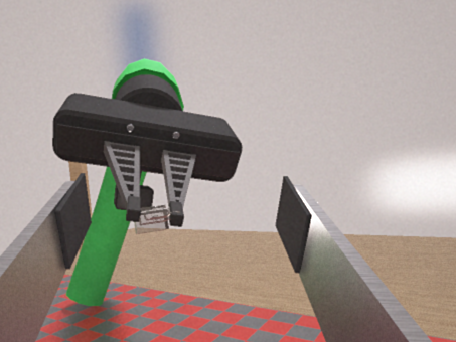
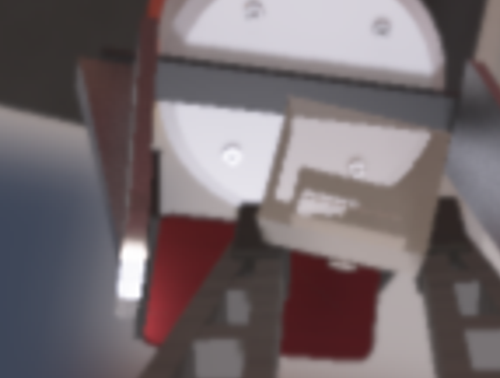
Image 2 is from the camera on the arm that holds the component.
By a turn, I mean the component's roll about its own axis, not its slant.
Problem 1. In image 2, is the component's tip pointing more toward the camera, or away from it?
away
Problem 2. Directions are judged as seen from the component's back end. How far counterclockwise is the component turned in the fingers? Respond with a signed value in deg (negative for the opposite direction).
-14
